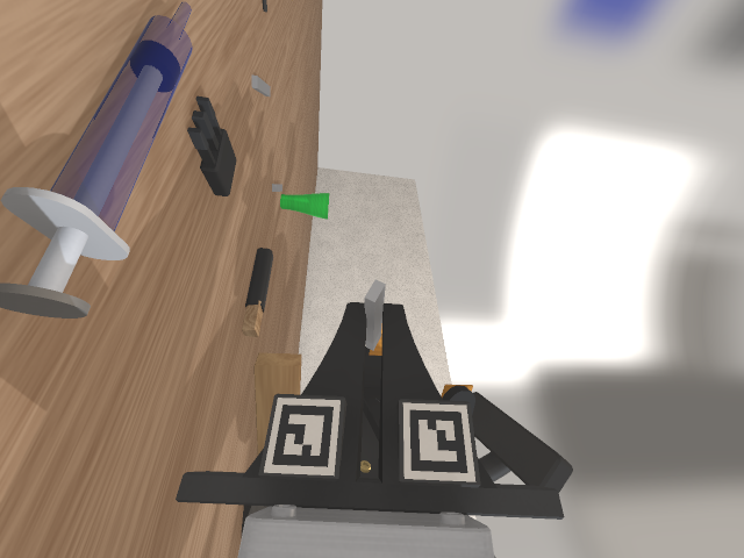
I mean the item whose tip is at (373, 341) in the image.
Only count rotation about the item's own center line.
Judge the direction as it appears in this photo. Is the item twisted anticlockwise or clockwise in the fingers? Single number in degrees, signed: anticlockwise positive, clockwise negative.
-25.5
